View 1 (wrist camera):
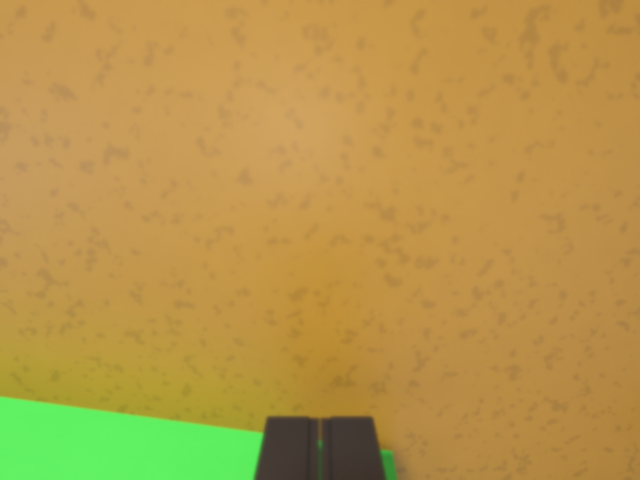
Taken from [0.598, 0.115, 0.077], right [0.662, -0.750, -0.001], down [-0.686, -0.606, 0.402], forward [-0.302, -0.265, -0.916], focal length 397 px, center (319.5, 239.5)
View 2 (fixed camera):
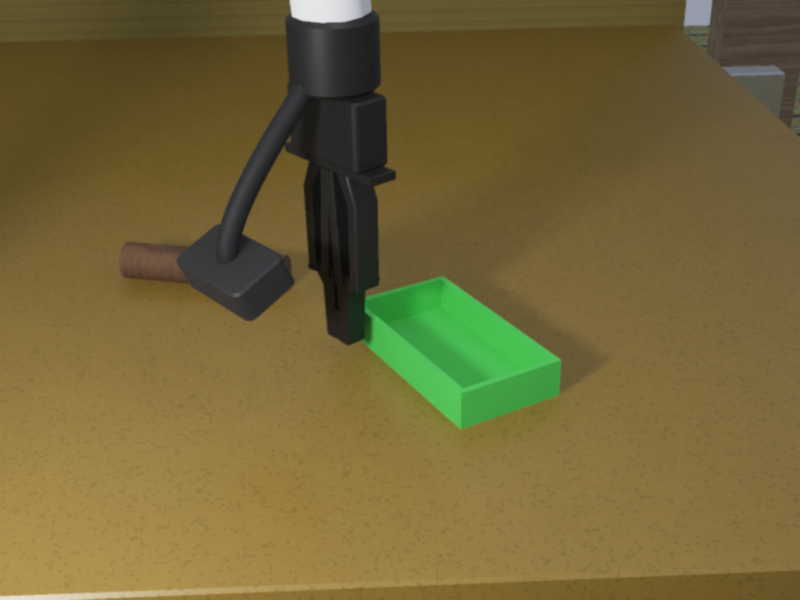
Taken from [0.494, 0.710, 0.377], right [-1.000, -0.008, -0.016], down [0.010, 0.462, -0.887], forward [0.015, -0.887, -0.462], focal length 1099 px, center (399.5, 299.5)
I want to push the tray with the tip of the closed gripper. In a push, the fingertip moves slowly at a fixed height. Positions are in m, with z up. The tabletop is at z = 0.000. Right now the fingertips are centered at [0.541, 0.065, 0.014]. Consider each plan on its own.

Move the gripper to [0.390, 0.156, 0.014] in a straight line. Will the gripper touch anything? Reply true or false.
true

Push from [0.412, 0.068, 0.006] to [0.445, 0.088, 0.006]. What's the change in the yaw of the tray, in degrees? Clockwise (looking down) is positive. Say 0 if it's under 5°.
13

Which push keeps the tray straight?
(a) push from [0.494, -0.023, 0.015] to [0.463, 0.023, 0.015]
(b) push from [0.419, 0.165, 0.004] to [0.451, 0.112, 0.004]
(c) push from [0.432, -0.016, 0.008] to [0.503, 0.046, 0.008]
(b)
